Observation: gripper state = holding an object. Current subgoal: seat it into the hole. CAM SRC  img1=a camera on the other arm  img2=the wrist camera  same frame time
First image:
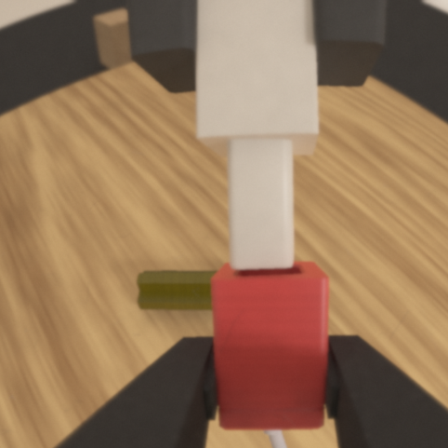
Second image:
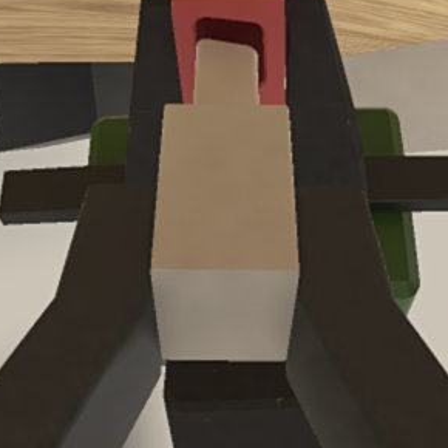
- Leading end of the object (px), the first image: [264, 263]
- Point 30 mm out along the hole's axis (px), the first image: [266, 90]
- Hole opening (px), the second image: [231, 57]
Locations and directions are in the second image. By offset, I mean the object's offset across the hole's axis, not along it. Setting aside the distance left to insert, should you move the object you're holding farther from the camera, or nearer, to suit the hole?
Nearer
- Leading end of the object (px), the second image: [226, 73]
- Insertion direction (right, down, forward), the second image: [0.02, -0.83, 0.56]
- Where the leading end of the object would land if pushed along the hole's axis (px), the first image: [264, 270]
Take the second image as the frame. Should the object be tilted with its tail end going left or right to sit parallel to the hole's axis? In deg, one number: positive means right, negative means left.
0
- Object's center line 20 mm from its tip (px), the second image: [225, 164]
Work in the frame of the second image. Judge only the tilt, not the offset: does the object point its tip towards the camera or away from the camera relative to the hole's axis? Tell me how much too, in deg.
0°
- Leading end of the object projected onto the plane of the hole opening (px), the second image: [226, 68]
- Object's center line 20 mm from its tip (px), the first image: [262, 138]
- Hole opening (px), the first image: [269, 268]
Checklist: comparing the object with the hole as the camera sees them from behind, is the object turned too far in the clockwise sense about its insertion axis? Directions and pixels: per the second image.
Yes
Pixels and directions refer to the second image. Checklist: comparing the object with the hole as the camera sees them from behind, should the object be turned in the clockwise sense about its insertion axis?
No
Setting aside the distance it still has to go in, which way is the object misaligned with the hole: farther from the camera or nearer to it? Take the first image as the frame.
Nearer
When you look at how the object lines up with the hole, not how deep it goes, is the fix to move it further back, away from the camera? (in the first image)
Yes
